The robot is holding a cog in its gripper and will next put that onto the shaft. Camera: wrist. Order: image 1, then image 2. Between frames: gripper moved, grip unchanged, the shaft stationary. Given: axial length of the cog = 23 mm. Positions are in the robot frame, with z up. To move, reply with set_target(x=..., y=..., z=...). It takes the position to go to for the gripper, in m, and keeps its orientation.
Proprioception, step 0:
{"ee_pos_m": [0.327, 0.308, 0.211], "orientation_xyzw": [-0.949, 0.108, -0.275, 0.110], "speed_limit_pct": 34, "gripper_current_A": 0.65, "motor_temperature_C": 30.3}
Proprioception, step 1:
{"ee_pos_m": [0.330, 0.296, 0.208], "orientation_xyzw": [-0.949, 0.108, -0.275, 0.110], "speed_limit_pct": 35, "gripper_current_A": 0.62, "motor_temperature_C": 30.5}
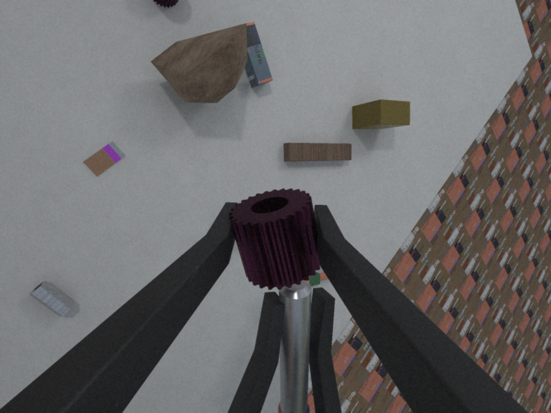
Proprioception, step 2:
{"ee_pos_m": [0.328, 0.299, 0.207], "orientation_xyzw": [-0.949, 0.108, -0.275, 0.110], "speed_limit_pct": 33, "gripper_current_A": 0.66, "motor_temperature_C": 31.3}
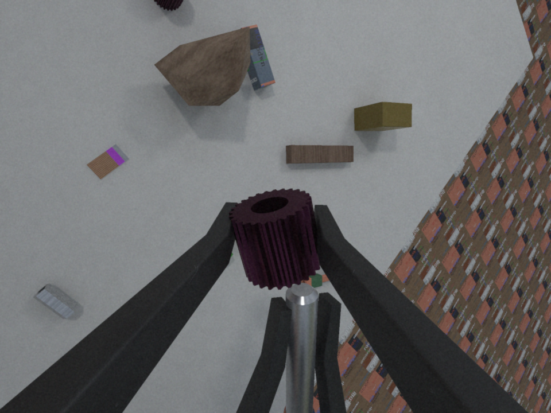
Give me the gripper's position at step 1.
[0.330, 0.296, 0.208]
